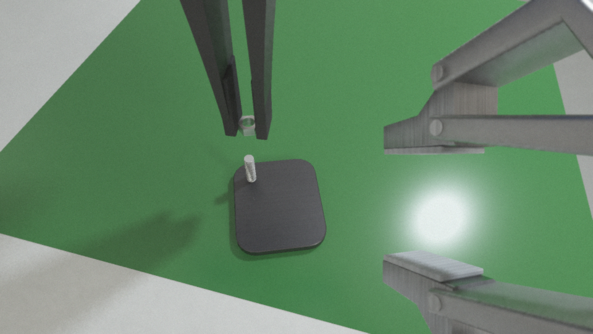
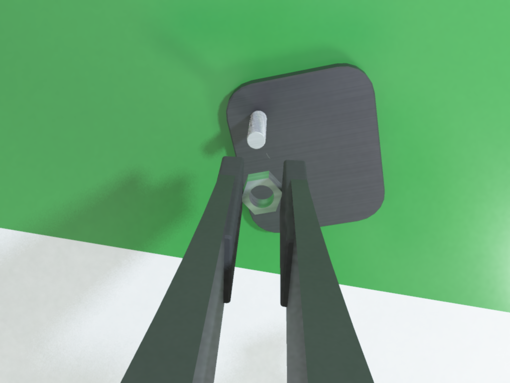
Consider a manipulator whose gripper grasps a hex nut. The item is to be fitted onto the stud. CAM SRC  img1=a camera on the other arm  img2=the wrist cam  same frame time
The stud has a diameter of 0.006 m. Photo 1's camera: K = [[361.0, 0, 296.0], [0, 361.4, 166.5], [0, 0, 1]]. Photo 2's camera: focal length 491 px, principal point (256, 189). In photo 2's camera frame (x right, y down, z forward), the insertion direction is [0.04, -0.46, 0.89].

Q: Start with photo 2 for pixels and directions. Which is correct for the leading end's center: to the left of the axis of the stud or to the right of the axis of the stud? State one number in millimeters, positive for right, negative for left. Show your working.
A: Leading end at (262, 188), stud at (256, 140)
Gap along the axis ≈ 28.5 mm
Pushed straight on, it lands at (264, 147)
Its miss has a component of 9.2 px right
Scale that way ≈ 3.14 px/mm
Offset = 9.2 / 3.14 = 2.9 mm
So: 2.9

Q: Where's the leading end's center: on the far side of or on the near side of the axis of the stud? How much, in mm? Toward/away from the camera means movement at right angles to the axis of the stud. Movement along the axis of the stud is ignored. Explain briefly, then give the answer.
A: Photo 2: leading end at (262, 188), stud at (256, 140)
Photo 1: leading end at (249, 129), stud at (248, 158)
Let g be the gap along the axis, d the offset away from photo 2's camera, and s the offset to the right in photo 2
s ≈ 2.9 mm
In photo 2 it looks 12.5 mm out along the axis: 0.38 g + 0.93 d - 0.02 s = 12.5
In photo 1 it looks 14.9 mm out along the axis: 0.6 g - 0.76 d - 0.26 s = 14.9
Solving: g = 28.5 mm, d = 1.9 mm
So: far side, 1.9 mm

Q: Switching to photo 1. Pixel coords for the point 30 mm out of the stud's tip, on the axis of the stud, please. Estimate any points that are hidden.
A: (244, 123)

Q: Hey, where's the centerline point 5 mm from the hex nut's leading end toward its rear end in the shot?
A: (248, 122)

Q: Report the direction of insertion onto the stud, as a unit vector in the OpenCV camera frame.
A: [-0.03, 0.58, 0.82]

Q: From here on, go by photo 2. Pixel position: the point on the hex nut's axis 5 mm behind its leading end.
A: (261, 196)

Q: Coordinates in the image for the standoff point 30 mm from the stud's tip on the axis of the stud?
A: (251, 183)

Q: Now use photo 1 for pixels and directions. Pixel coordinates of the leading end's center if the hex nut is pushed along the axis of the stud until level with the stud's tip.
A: (252, 161)
